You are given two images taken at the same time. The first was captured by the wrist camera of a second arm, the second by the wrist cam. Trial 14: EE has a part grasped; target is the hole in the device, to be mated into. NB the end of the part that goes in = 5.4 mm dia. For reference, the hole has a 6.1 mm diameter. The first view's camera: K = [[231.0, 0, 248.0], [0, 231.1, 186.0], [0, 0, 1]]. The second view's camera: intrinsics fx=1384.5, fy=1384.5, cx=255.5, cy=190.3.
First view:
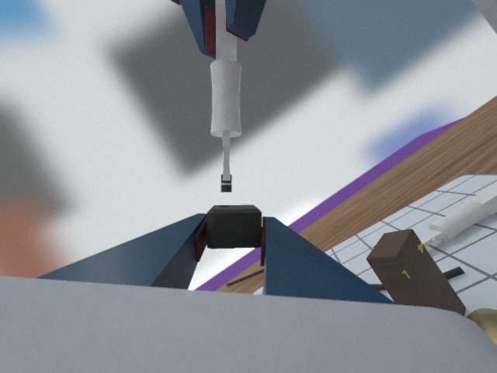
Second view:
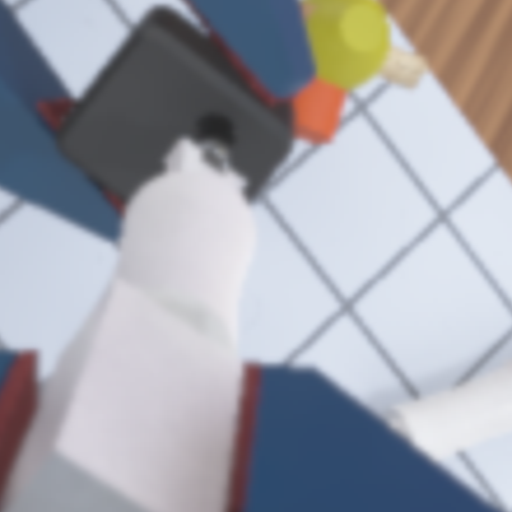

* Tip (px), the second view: [209, 157]
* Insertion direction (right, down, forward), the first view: [0.00, 1.00, -0.01]
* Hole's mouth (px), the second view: [214, 134]
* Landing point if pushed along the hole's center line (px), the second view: [213, 142]
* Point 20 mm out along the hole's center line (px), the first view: [224, 165]
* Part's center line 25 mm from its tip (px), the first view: [226, 141]

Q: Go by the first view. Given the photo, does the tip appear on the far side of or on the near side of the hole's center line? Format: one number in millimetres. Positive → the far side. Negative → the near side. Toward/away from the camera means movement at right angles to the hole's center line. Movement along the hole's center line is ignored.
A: 0.7
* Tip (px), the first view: [226, 192]
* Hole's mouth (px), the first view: [224, 206]
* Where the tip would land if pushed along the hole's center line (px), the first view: [226, 206]
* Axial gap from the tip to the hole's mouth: 6.9 mm
